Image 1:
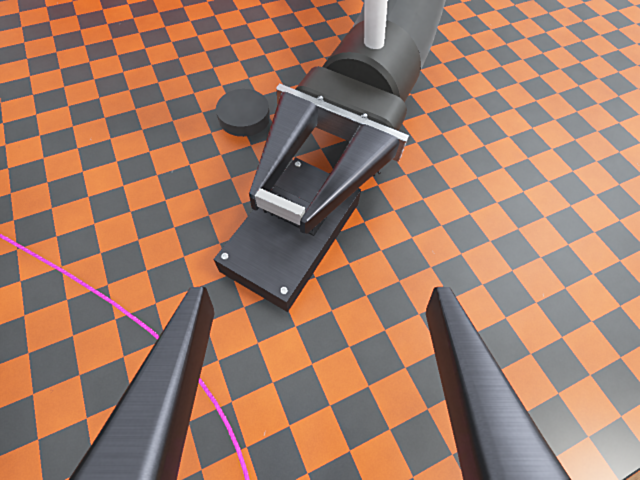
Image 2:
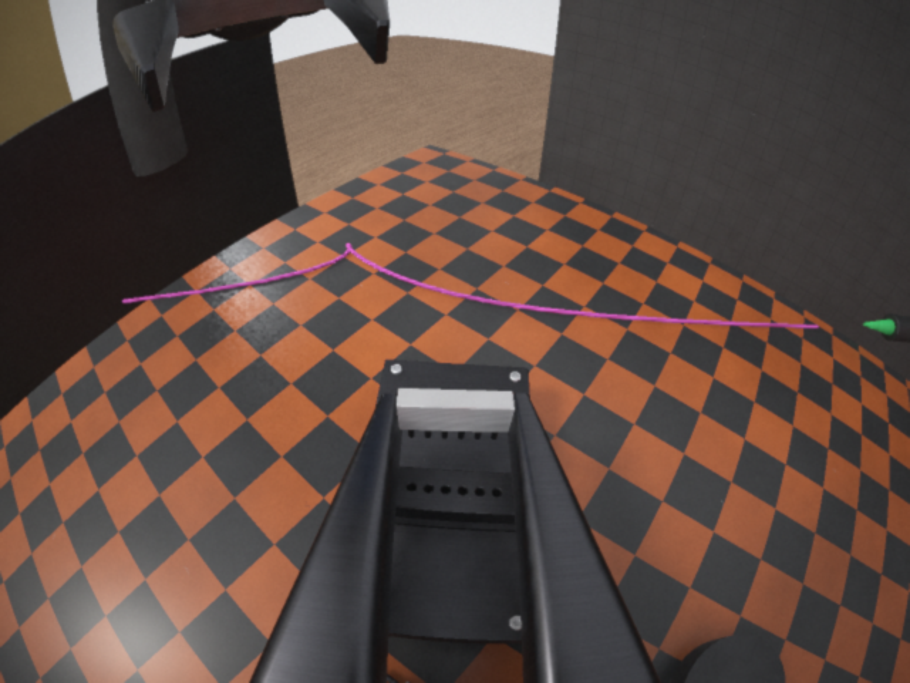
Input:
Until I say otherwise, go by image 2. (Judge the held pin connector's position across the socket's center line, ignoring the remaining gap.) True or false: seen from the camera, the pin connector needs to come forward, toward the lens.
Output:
True

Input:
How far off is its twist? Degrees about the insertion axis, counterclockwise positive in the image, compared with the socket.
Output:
+4

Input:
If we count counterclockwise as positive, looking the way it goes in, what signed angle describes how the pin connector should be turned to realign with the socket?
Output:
-4°

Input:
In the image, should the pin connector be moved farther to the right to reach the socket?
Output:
Yes
